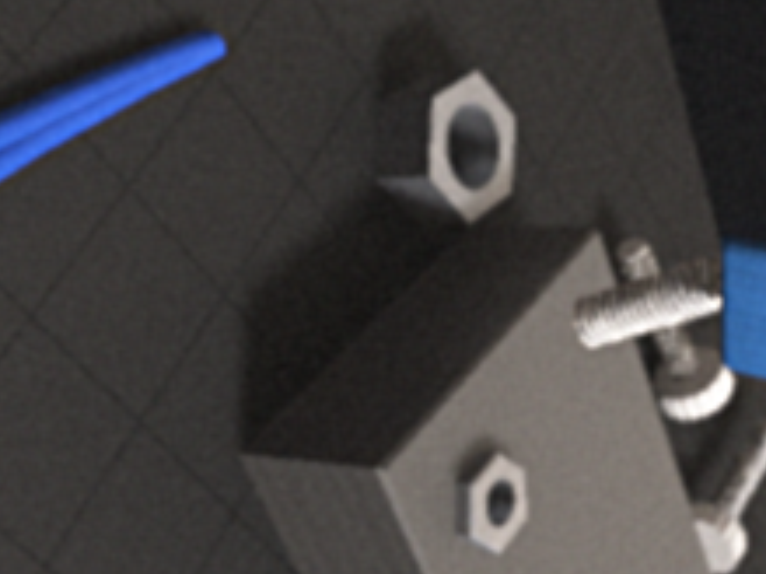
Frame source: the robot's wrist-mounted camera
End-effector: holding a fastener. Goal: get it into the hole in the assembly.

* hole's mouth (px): (500, 502)
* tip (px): (587, 322)
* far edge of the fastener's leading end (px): (600, 324)
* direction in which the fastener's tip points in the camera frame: [-0.85, 0.27, 0.45]
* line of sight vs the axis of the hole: 54°
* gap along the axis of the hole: 26.9 mm
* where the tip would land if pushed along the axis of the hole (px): (400, 314)

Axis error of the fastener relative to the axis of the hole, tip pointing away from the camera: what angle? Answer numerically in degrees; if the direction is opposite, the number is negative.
0

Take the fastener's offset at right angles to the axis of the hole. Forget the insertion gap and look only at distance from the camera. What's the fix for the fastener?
Move it away from the camera.

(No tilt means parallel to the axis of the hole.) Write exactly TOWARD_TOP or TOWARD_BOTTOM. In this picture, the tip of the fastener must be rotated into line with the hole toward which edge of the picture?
TOWARD_TOP

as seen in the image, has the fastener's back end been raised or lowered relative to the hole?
it's been raised.
